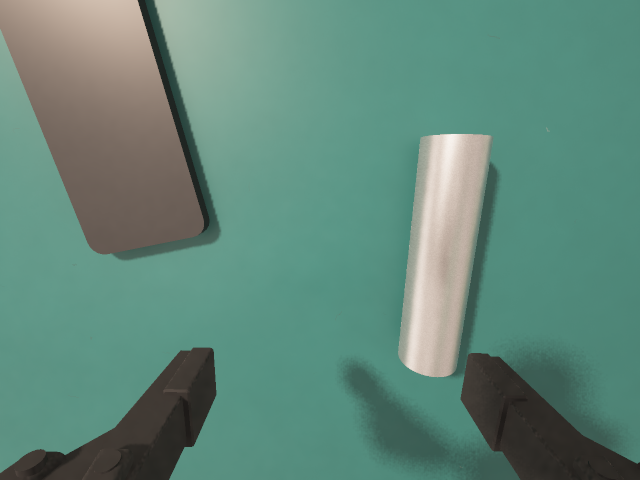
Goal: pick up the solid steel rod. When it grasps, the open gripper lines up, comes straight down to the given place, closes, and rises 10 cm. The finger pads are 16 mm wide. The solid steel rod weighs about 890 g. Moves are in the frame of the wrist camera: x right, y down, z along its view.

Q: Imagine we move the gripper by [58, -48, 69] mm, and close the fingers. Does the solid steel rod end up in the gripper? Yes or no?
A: Yes
